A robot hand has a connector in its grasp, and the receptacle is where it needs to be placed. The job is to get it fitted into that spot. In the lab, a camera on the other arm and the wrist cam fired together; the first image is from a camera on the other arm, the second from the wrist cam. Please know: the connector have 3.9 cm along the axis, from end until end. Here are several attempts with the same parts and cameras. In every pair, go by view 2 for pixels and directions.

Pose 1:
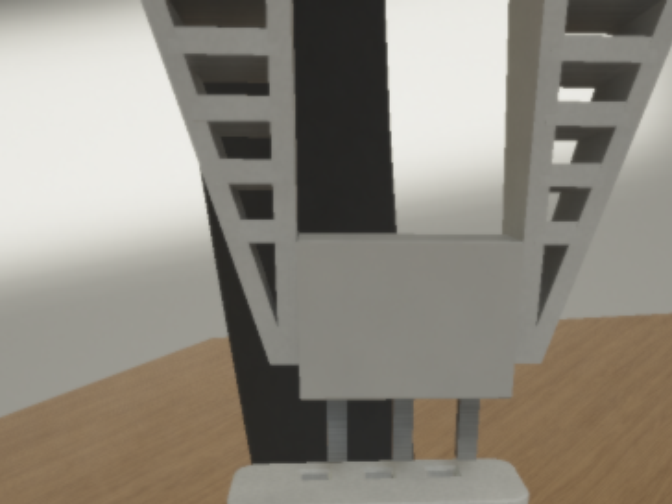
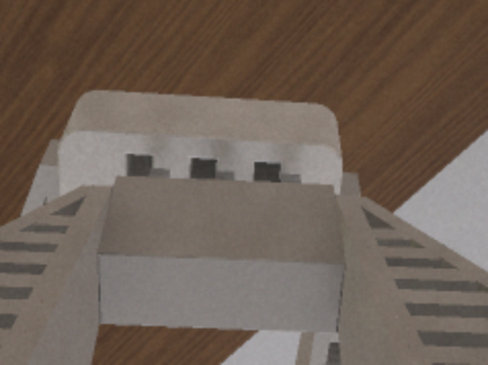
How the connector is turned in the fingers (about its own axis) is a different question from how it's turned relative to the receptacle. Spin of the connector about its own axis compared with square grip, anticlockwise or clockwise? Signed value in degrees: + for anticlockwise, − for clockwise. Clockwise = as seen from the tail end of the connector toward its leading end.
0
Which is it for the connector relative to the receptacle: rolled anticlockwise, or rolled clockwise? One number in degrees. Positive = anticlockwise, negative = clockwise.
1
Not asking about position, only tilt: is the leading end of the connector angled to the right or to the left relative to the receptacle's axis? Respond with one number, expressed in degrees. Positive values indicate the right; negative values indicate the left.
-1
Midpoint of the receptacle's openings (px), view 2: (202, 172)
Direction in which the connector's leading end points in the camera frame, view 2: [0.02, -0.53, 0.85]

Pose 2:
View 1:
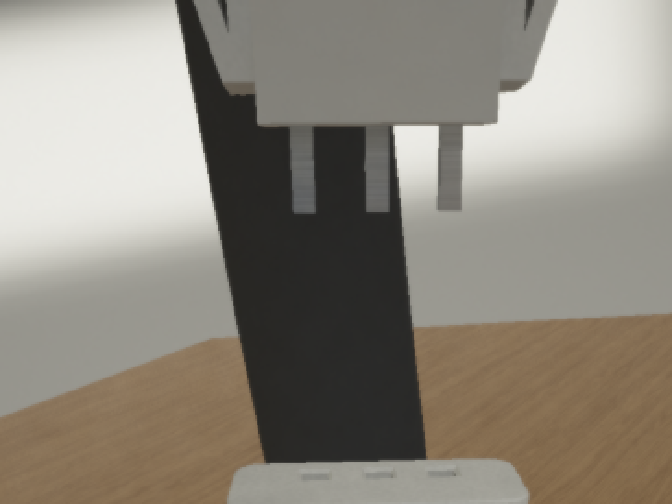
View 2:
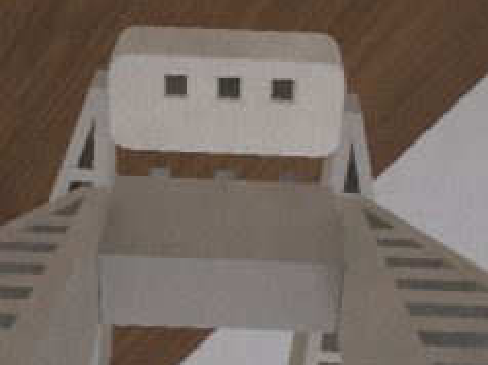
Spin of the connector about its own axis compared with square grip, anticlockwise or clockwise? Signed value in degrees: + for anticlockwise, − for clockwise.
0
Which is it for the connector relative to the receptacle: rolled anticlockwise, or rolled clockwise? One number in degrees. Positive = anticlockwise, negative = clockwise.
0
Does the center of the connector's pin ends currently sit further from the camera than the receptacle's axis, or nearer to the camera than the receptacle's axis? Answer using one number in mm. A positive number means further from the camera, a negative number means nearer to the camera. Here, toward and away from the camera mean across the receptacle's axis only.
0
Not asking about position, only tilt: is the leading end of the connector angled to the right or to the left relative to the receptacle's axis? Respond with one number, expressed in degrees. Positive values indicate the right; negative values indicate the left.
0
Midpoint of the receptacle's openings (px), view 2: (229, 88)
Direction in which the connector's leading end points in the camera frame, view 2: [0.02, -0.53, 0.85]

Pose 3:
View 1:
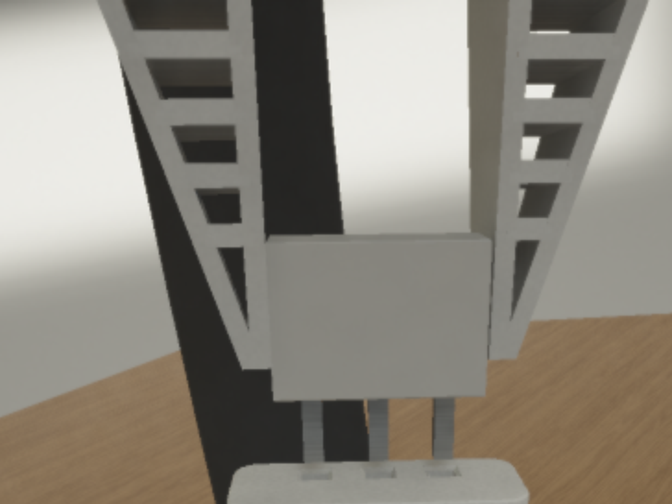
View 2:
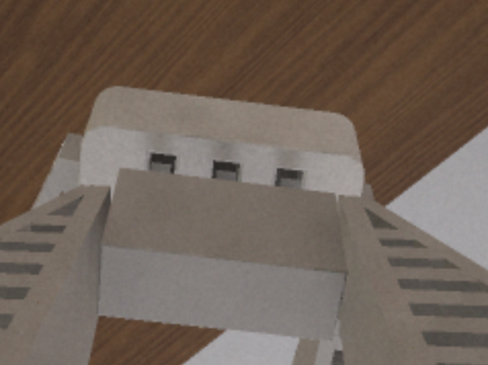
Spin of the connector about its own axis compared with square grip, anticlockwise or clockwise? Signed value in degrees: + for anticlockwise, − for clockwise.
-5
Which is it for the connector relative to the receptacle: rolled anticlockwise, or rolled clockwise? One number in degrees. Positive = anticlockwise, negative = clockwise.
0
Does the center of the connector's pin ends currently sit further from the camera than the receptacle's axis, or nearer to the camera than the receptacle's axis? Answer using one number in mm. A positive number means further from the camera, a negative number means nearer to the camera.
0
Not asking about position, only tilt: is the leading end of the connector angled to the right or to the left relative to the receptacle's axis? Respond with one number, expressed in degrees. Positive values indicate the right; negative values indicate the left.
0
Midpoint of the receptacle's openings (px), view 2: (225, 175)
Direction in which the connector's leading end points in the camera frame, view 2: [0.02, -0.53, 0.85]

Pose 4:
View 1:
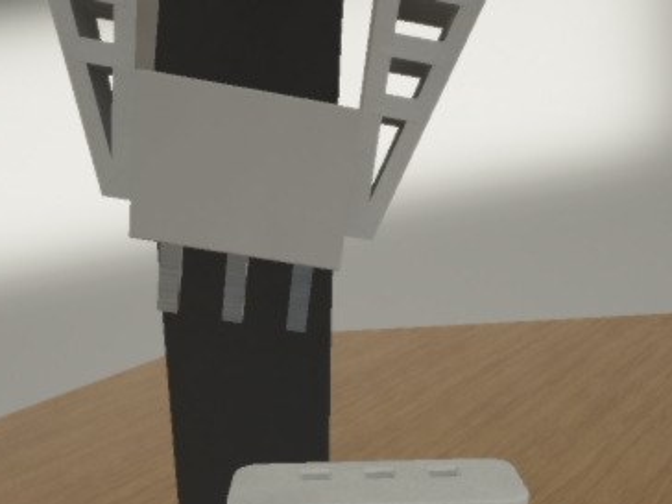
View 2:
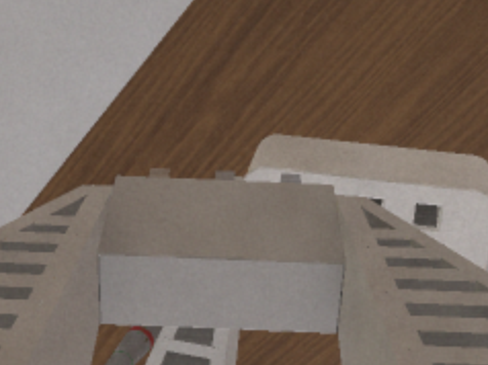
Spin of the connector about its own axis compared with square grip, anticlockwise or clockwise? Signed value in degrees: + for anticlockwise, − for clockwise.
0
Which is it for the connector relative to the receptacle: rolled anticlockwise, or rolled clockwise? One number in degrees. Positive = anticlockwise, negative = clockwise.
0
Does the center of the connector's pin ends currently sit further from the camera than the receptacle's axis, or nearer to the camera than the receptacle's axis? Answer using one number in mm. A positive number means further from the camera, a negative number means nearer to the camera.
-10
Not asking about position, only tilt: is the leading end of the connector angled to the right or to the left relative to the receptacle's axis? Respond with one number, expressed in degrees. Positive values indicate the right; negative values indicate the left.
-10
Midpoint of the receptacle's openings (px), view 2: (368, 210)
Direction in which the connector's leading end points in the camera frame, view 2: [0.02, -0.53, 0.85]

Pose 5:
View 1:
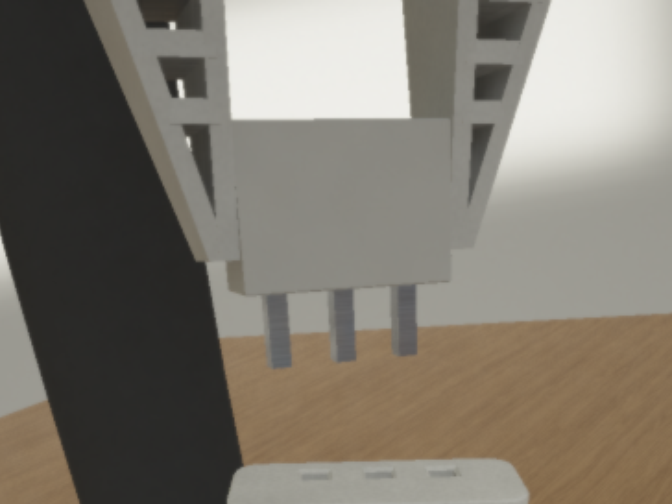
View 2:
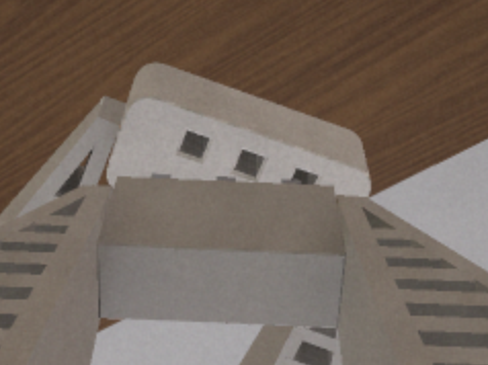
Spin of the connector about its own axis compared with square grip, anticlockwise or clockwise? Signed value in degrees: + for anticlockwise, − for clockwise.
0
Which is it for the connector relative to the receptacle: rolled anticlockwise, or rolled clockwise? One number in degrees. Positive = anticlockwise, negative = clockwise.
18
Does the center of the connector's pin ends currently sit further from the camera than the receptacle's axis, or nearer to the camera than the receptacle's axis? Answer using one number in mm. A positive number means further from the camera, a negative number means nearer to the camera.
-5
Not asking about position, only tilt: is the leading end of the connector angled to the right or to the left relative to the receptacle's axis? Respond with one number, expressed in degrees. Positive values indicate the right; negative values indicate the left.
0
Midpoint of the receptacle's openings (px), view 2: (249, 164)
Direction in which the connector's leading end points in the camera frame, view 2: [0.02, -0.47, 0.88]
